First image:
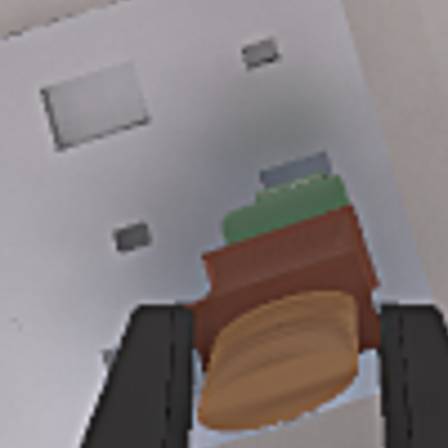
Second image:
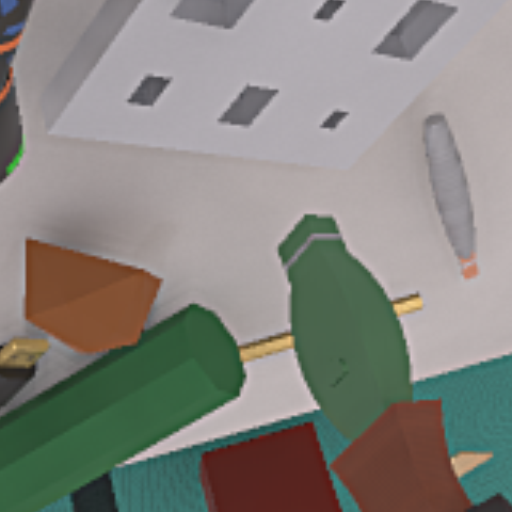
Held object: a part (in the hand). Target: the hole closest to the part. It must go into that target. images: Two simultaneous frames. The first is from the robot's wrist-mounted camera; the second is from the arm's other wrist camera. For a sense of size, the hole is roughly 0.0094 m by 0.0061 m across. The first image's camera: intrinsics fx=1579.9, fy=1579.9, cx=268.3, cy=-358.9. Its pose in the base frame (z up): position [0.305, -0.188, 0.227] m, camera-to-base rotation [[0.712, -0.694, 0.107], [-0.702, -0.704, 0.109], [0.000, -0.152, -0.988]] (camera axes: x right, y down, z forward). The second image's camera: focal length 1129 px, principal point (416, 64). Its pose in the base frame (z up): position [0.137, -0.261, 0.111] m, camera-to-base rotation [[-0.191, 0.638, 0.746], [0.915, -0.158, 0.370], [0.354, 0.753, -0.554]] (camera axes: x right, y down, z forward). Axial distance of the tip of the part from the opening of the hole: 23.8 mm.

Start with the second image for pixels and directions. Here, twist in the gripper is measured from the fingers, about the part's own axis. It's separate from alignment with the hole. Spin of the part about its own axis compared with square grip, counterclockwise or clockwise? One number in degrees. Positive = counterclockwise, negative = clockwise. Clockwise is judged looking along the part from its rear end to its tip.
18

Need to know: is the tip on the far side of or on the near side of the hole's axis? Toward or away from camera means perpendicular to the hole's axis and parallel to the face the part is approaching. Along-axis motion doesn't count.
Far side

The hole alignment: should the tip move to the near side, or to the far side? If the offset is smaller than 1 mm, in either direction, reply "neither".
Near side

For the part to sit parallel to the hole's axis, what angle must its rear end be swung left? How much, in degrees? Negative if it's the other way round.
2

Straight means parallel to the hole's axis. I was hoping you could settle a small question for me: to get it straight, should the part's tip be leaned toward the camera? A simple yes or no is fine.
Yes
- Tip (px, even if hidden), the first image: (297, 201)
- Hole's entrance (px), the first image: (299, 184)
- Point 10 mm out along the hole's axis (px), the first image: (301, 198)
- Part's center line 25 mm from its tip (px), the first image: (292, 251)
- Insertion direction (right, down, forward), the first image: [0.00, 0.15, 0.99]
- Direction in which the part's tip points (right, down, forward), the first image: [0.04, 0.14, 0.99]
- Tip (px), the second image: (304, 231)
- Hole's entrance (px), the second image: (247, 106)
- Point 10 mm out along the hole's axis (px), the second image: (265, 156)
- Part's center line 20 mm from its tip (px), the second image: (350, 348)
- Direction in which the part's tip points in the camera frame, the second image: [-0.38, -0.73, 0.57]
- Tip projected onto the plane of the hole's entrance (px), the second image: (260, 108)
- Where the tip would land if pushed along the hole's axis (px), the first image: (294, 166)

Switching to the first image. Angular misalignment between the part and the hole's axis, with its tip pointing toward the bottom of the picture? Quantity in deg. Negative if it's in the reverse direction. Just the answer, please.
-1
